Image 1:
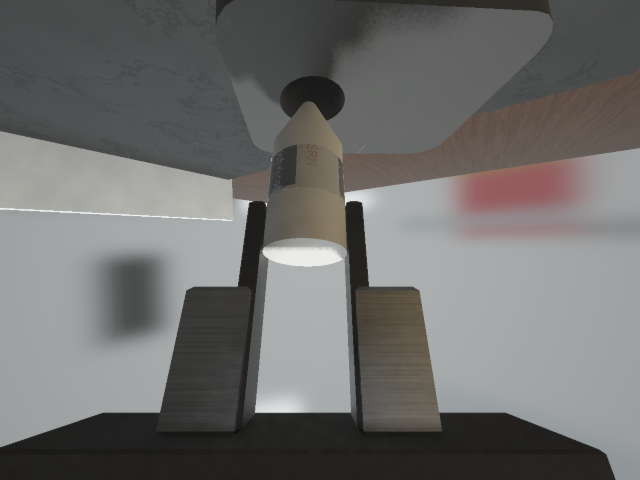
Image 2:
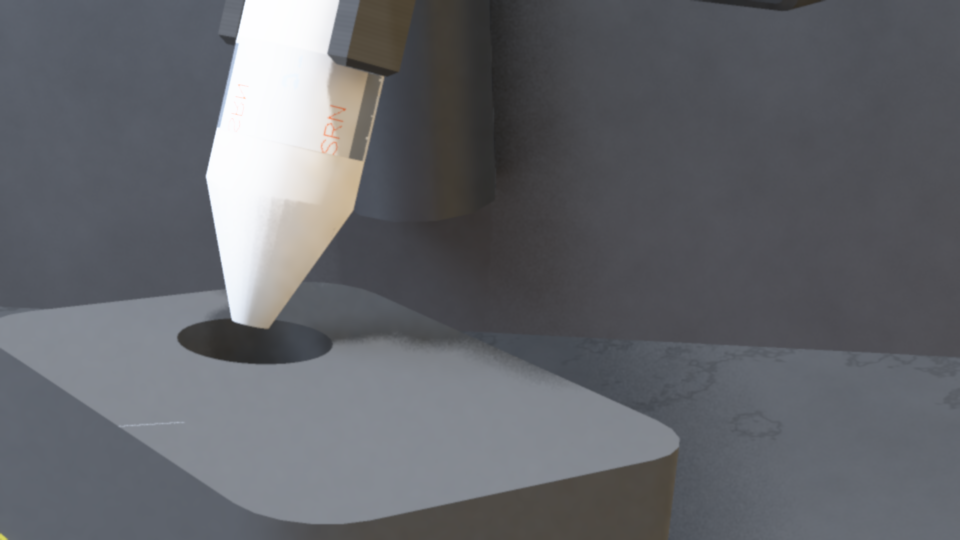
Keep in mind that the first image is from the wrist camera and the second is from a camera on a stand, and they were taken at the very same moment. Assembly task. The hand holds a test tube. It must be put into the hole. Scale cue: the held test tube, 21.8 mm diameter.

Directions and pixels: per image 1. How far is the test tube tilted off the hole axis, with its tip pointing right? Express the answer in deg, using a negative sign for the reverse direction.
3

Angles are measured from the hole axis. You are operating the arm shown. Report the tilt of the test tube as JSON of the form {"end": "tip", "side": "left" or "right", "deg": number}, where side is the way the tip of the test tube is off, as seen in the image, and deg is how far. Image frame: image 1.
{"end": "tip", "side": "right", "deg": 3}

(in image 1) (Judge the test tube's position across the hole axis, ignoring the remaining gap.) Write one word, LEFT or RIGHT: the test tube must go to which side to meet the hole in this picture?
RIGHT

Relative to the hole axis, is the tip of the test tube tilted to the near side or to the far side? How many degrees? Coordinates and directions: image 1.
far side, 14°
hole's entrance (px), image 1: (312, 102)
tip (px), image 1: (308, 108)
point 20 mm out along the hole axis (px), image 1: (315, 156)
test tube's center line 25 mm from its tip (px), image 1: (307, 166)
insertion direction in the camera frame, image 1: [-0.05, -0.99, 0.15]
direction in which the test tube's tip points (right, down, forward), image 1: [0.00, -0.92, 0.39]
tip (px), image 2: (250, 323)
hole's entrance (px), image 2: (255, 340)
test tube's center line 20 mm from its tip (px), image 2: (280, 190)
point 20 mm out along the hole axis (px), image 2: (262, 207)
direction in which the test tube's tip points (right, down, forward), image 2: [-0.23, 0.97, 0.05]
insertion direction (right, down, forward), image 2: [-0.08, 0.96, 0.25]
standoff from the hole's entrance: 2.1 mm
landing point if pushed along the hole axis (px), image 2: (249, 337)
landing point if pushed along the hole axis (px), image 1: (308, 103)

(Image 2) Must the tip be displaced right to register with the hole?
yes

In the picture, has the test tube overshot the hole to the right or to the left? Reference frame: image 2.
It has overshot to the left.

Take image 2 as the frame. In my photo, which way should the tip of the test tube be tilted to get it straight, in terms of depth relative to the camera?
Away from the camera

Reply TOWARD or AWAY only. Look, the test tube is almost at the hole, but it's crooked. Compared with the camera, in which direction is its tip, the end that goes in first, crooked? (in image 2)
TOWARD

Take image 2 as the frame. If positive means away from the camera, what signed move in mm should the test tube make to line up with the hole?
-1.0 mm

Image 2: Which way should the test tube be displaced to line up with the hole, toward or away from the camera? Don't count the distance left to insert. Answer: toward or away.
toward
